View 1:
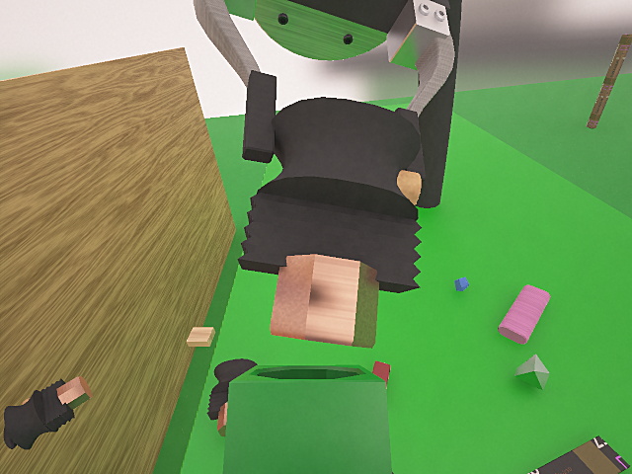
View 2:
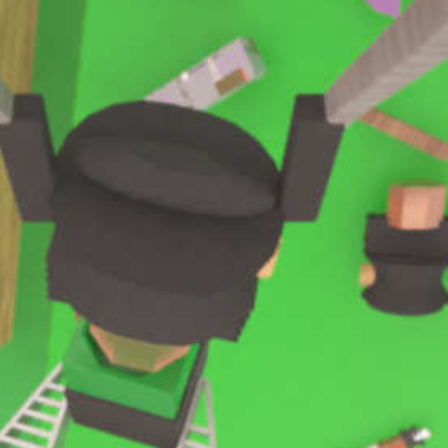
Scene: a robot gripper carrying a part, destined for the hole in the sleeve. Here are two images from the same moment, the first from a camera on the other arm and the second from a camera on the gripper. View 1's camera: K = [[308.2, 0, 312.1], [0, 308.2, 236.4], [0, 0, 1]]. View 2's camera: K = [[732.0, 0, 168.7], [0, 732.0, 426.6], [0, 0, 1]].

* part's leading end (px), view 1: (319, 340)
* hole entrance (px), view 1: (307, 371)
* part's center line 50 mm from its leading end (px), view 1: (337, 183)
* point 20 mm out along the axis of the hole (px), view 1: (307, 299)
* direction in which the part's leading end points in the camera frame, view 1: [-0.13, 0.95, -0.30]
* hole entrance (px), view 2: (136, 328)
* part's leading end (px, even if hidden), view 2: (142, 326)
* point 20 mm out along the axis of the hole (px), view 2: (133, 293)
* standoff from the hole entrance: 0.82 cm
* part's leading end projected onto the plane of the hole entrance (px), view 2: (143, 339)
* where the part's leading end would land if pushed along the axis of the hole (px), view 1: (319, 372)
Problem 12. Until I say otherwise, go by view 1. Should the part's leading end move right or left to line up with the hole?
left
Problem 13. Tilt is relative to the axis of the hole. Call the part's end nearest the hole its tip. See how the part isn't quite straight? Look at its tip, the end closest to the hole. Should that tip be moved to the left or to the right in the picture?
Right
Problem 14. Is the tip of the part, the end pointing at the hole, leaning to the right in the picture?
No
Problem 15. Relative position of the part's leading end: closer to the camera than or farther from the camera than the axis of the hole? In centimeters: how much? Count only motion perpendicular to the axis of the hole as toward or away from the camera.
closer, 0.28 cm
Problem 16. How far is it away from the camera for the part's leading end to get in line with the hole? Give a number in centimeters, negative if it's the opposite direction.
0.28
